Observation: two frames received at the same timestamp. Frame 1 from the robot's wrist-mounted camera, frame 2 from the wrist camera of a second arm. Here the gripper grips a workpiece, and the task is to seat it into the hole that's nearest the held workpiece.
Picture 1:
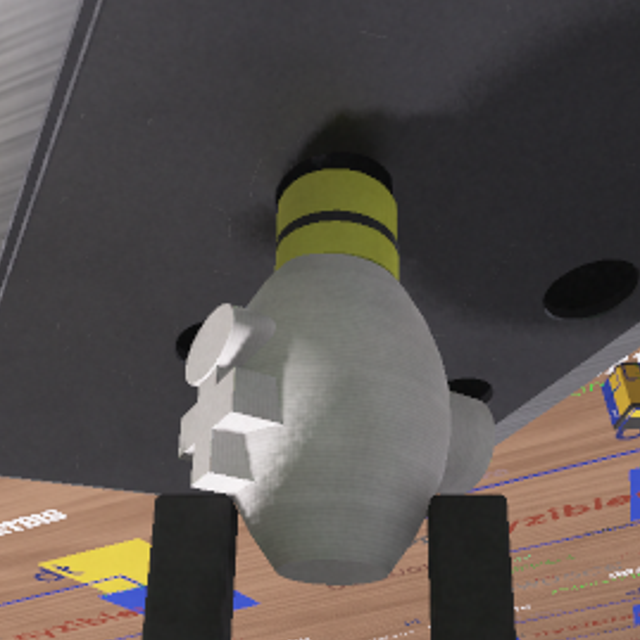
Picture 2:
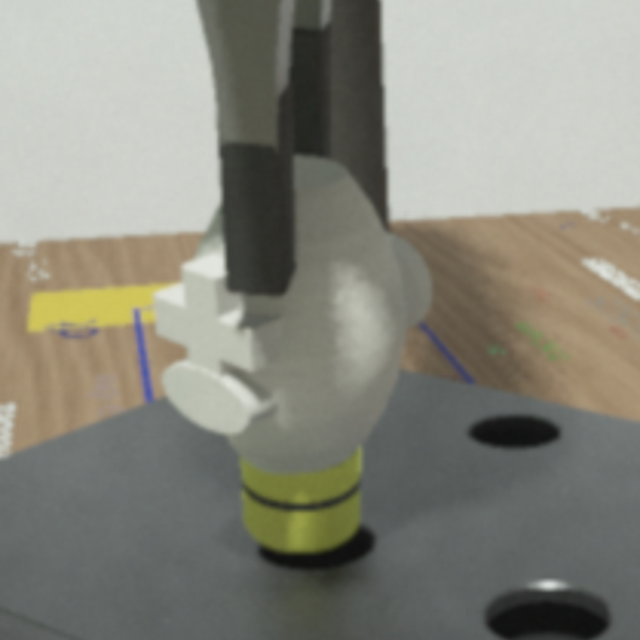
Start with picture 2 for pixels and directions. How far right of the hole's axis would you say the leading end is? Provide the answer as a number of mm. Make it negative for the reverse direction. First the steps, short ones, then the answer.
Leading end at (302, 521), hole at (317, 542)
Gap along the axis ≈ 4.0 mm
Pushed straight in, it lands at (304, 542)
Its miss has a component of 13.3 px left
Scale that way ≈ 6.05 px/mm
Offset = 13.3 / 6.05 = 2.2 mm
So: -2.2

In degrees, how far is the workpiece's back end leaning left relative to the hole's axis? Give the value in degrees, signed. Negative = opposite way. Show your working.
Leading end at (302, 521)
50 mm back along its center line: (296, 238)
If it were straight, that would be at (278, 224)
The difference has a component of 16.9 px right
At about 6.87 px/mm, that's 16.9 / 6.87 = 2.5 mm
Its back end leans asin(2.5 / 50) = 3° that way, so its leading end points left
So: -3

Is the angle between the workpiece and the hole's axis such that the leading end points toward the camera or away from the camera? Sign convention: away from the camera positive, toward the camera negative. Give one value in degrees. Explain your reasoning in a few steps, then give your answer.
If it were straight, the workpiece would be seen about 65° from end-on
It's seen about 57° from end-on
Its back end leans 65 - 57 = 8° toward the camera, so its leading end points away from the camera
So: +8
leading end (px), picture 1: (337, 208)
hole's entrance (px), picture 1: (335, 200)
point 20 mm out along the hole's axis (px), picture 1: (350, 297)
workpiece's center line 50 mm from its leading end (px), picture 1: (333, 503)
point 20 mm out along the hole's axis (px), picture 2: (309, 433)
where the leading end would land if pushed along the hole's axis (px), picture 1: (334, 190)

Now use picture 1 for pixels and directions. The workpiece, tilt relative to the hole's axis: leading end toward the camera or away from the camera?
toward

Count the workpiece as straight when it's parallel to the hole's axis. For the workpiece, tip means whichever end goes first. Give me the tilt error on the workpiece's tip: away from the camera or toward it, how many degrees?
Toward the camera, 4°
